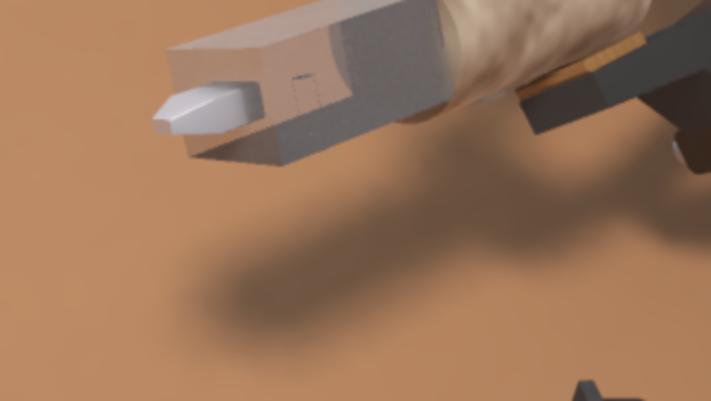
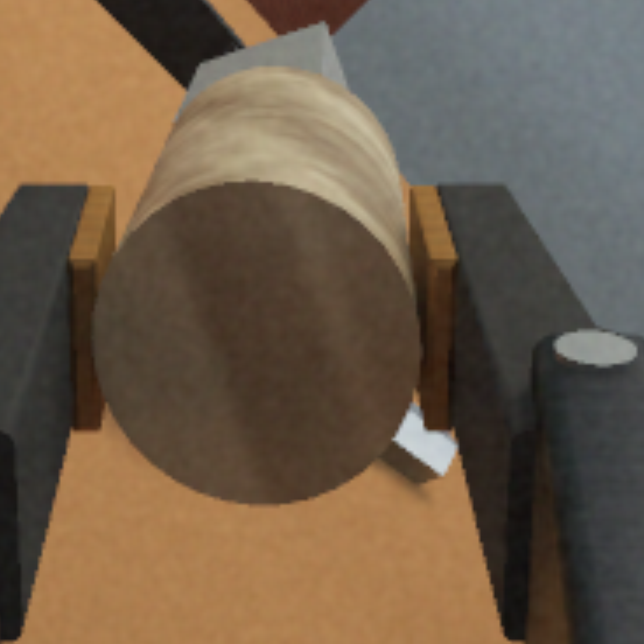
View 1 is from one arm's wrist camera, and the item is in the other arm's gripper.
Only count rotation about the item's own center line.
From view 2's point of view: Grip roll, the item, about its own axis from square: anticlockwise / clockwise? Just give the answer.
Anticlockwise
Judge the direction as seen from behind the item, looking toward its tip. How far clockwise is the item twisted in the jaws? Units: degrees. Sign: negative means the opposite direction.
-19
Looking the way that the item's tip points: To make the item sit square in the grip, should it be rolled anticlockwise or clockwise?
Clockwise
